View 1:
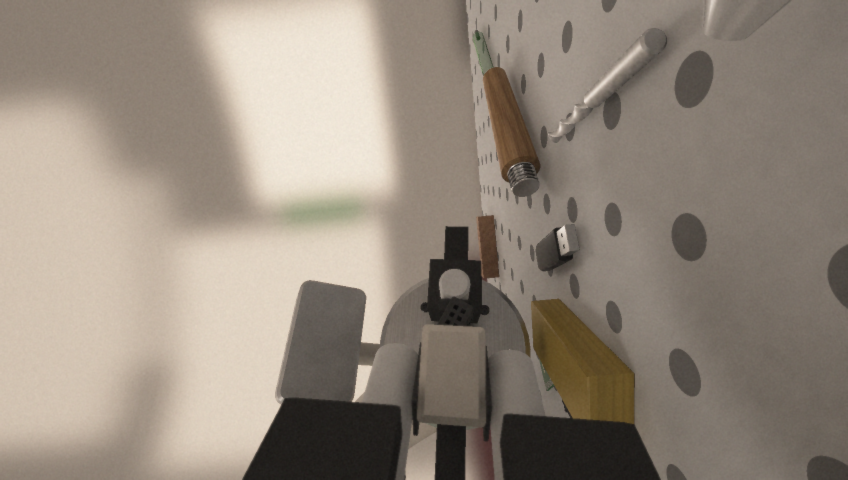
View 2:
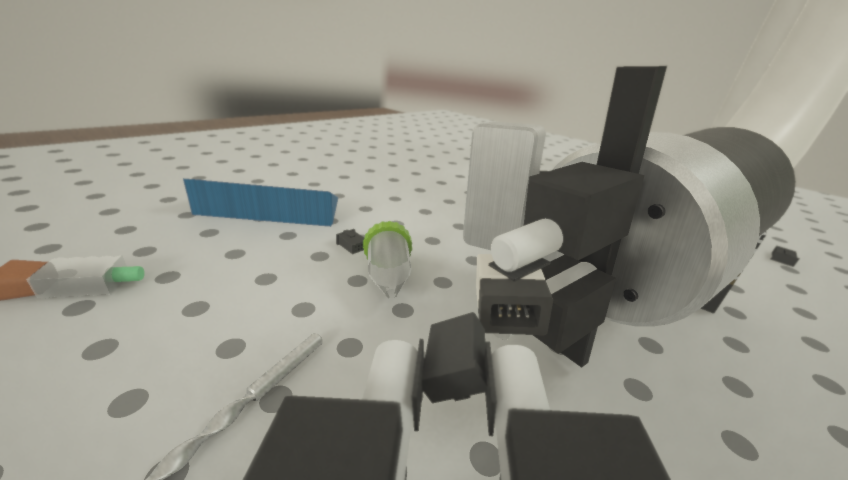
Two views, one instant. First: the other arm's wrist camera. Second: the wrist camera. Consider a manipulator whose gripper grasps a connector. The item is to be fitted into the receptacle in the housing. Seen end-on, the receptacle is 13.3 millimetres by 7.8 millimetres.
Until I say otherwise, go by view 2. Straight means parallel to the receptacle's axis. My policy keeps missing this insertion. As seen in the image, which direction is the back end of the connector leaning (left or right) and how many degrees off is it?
Left, 4 degrees

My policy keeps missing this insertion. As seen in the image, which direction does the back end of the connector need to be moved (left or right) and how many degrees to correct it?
Right, 4 degrees

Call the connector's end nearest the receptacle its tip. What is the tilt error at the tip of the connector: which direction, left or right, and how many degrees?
Right, 4°

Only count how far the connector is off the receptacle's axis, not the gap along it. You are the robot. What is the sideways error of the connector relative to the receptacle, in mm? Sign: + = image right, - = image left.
-15.7 mm

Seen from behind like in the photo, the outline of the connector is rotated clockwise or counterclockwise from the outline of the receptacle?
counterclockwise

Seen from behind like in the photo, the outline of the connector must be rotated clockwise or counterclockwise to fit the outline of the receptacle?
clockwise

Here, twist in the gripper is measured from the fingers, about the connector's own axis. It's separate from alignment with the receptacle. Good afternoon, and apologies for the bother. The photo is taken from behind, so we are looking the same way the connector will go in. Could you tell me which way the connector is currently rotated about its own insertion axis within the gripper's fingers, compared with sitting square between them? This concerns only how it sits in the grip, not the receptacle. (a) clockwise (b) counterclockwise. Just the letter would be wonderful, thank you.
b
